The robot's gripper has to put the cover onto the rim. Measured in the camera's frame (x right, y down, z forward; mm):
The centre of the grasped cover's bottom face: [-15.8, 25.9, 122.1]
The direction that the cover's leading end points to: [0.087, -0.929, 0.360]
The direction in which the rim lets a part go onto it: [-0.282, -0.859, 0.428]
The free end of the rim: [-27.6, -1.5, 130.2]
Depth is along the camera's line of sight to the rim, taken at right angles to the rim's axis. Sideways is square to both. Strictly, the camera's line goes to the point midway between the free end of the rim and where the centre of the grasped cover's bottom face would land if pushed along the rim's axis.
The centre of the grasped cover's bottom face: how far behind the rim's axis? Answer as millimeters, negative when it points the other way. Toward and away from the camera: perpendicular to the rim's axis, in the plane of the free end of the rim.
5
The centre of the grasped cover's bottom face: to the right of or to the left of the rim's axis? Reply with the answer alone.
right
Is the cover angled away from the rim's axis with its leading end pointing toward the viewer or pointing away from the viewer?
toward
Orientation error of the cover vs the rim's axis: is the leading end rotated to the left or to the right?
right
